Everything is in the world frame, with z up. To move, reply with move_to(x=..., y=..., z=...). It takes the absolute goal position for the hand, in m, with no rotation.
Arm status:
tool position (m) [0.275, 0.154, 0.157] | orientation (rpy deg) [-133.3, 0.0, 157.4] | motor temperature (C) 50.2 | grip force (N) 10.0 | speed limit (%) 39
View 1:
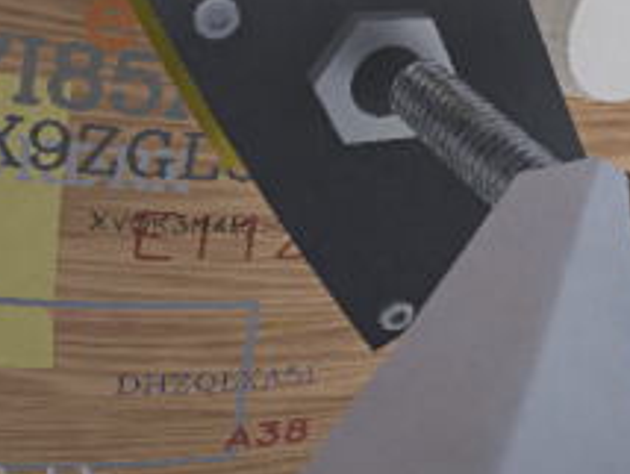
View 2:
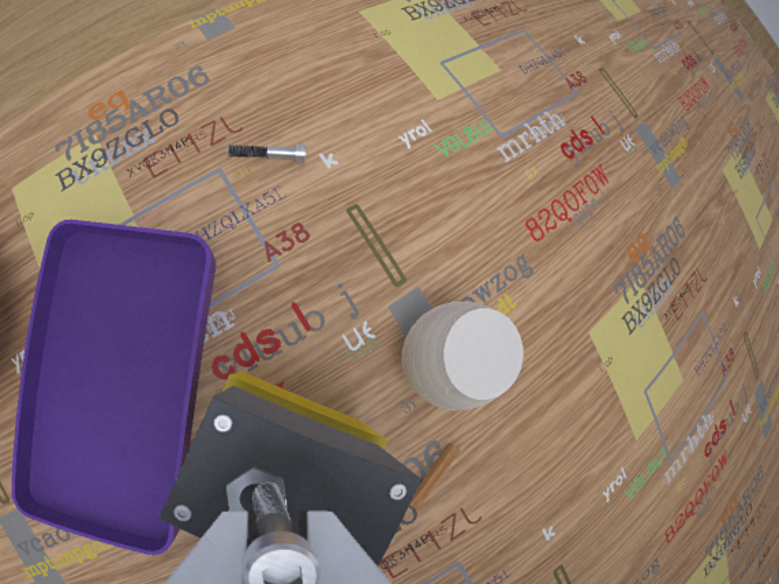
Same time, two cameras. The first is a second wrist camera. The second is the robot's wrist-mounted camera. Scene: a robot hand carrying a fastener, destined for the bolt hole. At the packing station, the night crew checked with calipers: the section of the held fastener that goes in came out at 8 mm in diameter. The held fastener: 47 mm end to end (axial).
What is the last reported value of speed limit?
39%
